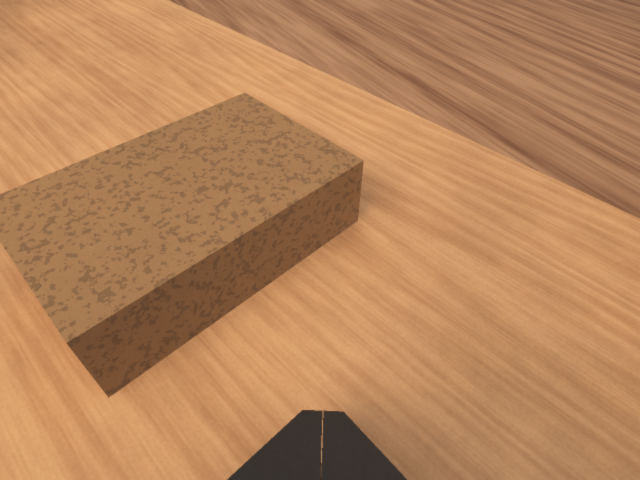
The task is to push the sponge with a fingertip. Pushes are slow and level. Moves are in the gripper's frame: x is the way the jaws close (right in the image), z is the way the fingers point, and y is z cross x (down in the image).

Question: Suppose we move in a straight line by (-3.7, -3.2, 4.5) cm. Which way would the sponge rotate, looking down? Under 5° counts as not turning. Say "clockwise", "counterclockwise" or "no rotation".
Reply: no rotation

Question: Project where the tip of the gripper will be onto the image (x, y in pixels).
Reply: (206, 251)

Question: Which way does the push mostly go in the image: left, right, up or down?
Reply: up

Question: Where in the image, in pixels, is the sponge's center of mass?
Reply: (190, 213)

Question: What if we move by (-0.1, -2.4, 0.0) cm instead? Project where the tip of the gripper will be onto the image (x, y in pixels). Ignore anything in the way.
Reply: (321, 339)

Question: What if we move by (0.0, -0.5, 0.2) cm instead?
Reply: (322, 416)

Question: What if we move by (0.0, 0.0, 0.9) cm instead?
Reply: (322, 419)

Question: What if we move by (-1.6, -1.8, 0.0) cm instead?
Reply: (250, 362)

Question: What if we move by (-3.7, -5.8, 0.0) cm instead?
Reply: (141, 167)

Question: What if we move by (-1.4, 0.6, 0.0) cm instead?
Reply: (257, 466)
